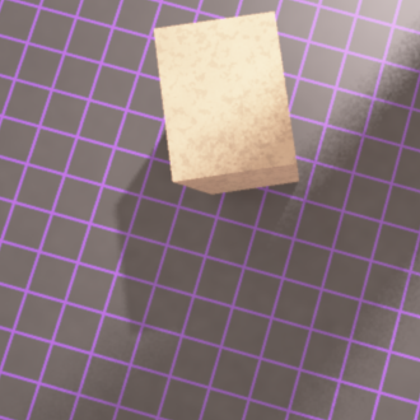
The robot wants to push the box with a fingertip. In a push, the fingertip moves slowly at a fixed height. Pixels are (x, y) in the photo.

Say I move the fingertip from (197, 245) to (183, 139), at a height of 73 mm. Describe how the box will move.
It slides, and turns clockwise by about 15° (seen from above).
